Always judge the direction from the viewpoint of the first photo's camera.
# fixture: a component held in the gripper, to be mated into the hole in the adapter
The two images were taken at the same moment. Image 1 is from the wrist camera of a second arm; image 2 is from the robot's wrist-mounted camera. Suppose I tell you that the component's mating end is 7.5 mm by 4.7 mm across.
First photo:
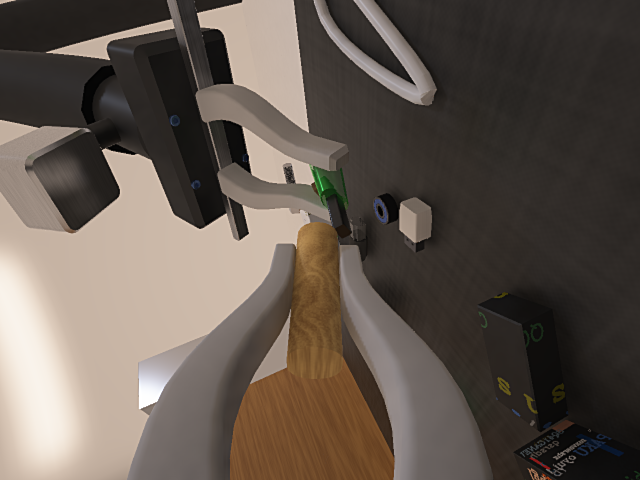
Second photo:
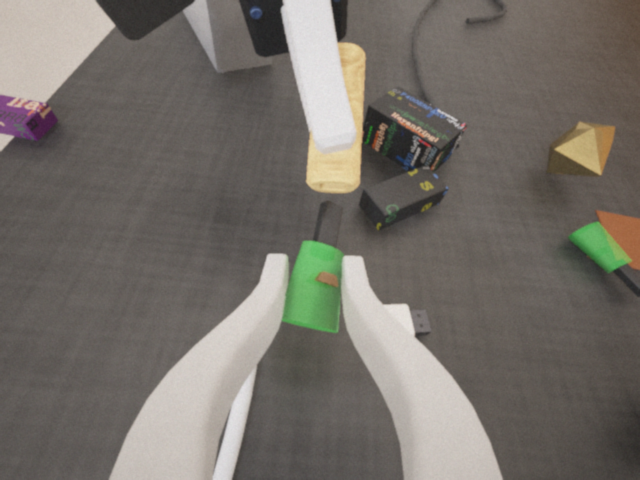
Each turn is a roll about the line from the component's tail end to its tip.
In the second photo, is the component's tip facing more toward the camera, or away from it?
away
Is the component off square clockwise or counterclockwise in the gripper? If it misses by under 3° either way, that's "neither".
counterclockwise
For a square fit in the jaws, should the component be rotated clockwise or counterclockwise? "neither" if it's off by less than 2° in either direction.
clockwise
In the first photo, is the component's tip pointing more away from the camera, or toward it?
toward
